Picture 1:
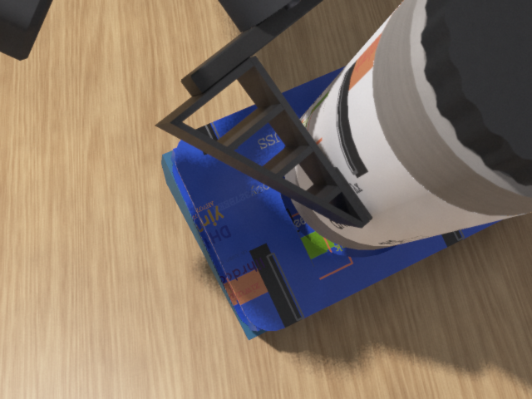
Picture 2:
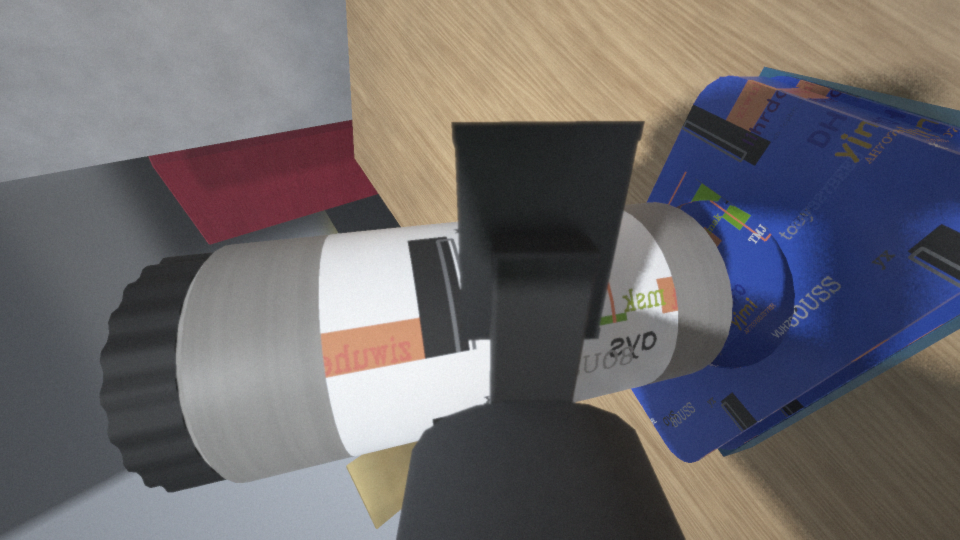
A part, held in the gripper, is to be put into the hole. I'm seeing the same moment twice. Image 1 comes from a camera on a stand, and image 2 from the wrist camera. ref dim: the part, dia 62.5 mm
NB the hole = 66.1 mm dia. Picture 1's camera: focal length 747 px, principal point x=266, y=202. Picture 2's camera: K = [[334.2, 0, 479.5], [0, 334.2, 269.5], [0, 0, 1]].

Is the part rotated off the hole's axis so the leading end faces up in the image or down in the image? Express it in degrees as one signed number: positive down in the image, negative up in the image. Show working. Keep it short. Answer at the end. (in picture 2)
Leading end at x=655, y=287
50 mm back along its center line: x=529, y=308
If it were straight, that would be at x=530, y=309
The difference has a component of 1.0 px up in the image
At about 3.0 px/mm, that's 1.0 / 3.0 = 0.3 mm
Its rear end leans asin(0.3 / 50) = 0° that way
Final answer: 0
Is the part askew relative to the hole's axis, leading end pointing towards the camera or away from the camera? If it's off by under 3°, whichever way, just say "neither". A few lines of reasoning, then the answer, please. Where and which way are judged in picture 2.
Leading end at x=655, y=287
50 mm back along its center line: x=529, y=308
If it were straight, that would be at x=530, y=309
The difference has a component of 0.6 px away from the camera
At about 1.07 px/mm, that's 0.6 / 1.07 = 0.6 mm
Its rear end leans asin(0.6 / 50) = 1° that way, so its leading end points towards the camera
Final answer: neither
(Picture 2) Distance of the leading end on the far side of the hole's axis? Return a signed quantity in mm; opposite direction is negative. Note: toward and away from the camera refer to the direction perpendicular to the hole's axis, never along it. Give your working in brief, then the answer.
Picture 2: leading end at x=655, y=287, hole at x=699, y=284
Picture 1: leading end at x=362, y=169, hole at x=355, y=178
Let g be the gap along the axis, d the offset away from picture 2's camera, and s the offset downward in picture 2
s ≈ -1.8 mm
In picture 2 it looks 13.6 mm out along the axis: 0.69 g + 0.72 d + 0.01 s = 13.6
In picture 1 it looks -1.6 mm across the axis (down is positive): 0.69 d - 0.73 s = -1.6
Solving: g = 24.1 mm, d = -4.2 mm
Final answer: -4.2
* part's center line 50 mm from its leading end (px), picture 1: x=408, y=141
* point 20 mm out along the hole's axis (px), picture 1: x=370, y=169
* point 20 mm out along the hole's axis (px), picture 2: x=657, y=291
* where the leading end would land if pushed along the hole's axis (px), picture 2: x=707, y=278
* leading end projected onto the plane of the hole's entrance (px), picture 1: x=345, y=180
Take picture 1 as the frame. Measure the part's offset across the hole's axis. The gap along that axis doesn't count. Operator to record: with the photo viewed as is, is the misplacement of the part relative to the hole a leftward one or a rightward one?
Leftward
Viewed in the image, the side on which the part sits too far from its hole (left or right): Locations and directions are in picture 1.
Left
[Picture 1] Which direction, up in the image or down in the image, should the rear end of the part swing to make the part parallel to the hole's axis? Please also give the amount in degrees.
0°
